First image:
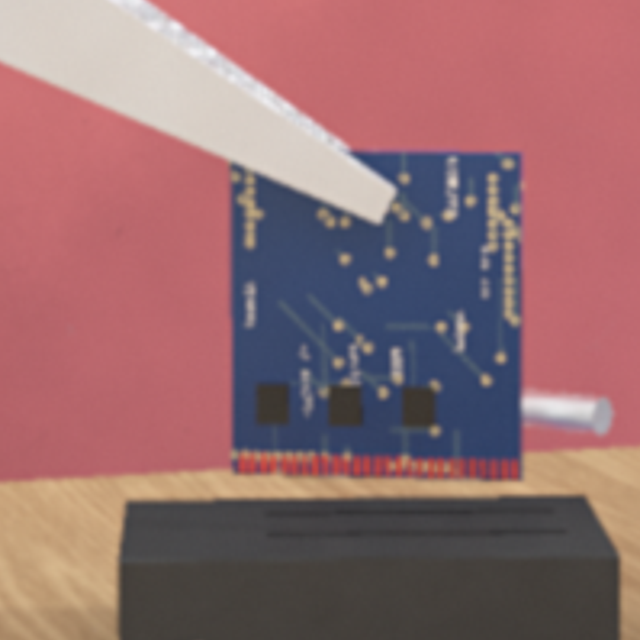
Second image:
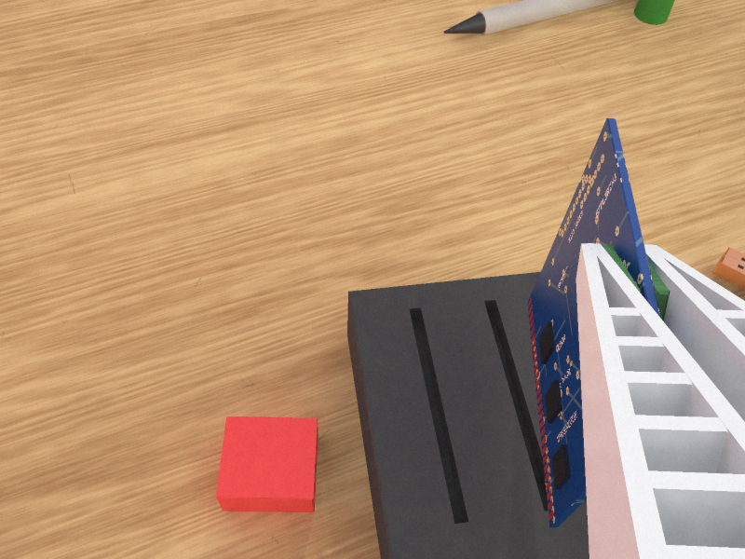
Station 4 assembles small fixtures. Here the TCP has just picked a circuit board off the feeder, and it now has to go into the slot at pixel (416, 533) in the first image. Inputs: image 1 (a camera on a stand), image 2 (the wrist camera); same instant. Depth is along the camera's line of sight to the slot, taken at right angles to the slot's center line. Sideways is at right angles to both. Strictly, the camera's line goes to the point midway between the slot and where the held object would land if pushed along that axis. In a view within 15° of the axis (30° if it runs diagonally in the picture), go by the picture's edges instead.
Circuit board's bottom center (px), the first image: [376, 477]
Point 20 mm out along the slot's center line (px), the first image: [416, 428]
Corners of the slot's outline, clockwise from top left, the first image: [266, 533], [565, 530], [567, 533], [266, 536]
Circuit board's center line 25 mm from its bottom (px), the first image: [375, 346]
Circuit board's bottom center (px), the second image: [540, 404]
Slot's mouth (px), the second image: [517, 395]
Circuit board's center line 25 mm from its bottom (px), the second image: [571, 352]
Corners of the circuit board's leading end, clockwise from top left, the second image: [527, 306], [533, 306], [556, 524], [549, 523]
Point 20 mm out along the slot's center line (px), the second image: [537, 357]
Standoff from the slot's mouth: 11 mm
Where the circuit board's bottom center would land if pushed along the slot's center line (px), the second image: [529, 423]
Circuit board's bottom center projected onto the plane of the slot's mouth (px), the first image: [377, 534]

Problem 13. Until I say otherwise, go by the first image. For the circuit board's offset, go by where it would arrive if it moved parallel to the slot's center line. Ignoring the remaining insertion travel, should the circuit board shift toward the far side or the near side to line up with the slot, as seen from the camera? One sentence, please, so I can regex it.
It should shift toward the far side.

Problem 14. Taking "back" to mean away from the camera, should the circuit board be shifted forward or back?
back

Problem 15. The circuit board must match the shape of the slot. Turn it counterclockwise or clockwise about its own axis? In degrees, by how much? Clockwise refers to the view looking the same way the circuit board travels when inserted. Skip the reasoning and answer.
11° counterclockwise

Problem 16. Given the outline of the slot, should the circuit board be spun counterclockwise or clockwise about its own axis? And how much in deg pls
11° counterclockwise
